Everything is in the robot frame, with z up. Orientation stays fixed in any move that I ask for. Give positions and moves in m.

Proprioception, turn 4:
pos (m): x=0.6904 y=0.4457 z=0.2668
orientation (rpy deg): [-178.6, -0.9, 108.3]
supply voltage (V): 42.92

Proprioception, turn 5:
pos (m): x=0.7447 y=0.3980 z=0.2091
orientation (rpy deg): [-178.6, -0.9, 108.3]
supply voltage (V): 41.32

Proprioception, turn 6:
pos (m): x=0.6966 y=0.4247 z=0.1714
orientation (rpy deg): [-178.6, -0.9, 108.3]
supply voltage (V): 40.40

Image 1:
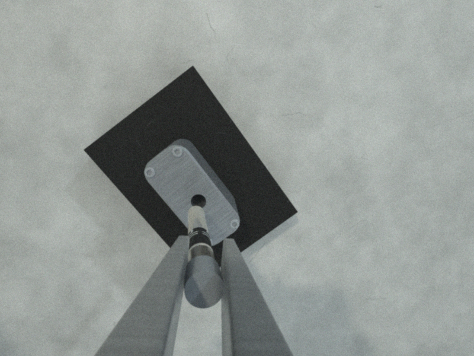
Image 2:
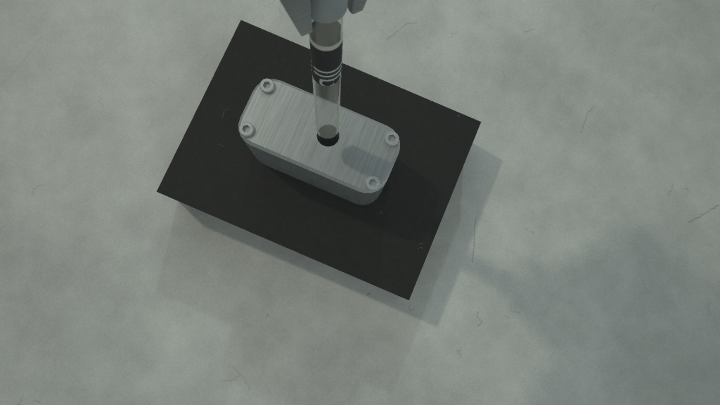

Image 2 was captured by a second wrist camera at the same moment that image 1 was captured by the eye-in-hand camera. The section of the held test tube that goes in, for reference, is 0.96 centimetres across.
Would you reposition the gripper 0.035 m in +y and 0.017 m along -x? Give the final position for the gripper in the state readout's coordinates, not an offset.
x=0.6796 y=0.4597 z=0.1714
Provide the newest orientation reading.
[-178.6, -0.9, 108.3]
